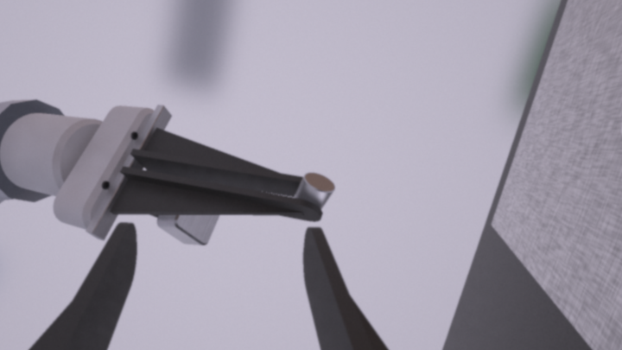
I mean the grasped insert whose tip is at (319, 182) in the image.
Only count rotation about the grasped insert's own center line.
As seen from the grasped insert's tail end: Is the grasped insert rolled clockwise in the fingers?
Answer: No
